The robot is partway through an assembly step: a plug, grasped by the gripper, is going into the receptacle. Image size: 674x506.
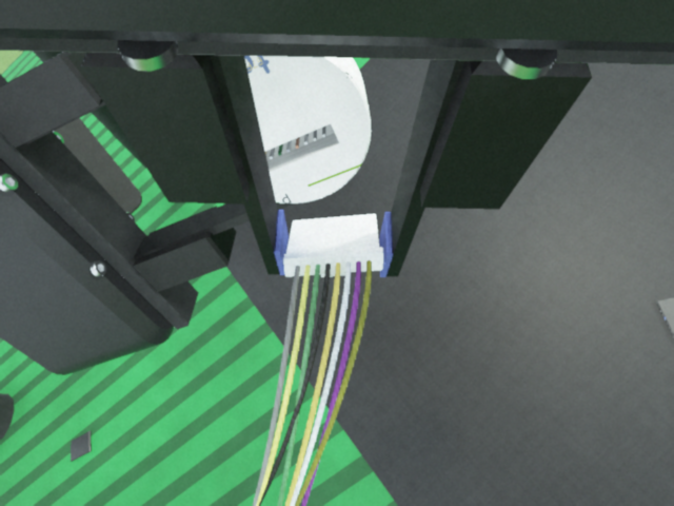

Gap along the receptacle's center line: 2.0 mm
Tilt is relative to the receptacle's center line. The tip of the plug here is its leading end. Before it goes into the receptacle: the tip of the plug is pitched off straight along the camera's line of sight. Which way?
Away from the lens
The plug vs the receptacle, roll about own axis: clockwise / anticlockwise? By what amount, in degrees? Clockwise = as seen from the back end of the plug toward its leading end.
Clockwise, 17°
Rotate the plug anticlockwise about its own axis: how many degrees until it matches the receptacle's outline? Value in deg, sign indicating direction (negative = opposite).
17
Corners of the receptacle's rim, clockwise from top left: (245, 159), (330, 123), (339, 143), (256, 177)
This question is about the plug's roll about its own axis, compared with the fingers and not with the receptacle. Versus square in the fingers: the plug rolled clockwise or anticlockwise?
Anticlockwise
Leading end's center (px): (334, 224)
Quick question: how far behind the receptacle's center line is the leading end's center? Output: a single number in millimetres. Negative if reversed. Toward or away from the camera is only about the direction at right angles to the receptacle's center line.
20.7
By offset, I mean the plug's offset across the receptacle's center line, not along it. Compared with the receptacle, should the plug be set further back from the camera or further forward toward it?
Further forward
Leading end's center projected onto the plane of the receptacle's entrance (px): (334, 220)
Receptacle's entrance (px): (292, 151)
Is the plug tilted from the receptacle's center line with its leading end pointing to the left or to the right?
Right
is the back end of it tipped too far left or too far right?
left
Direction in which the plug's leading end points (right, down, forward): [0.02, -0.56, 0.83]
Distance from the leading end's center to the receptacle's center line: 24.0 mm
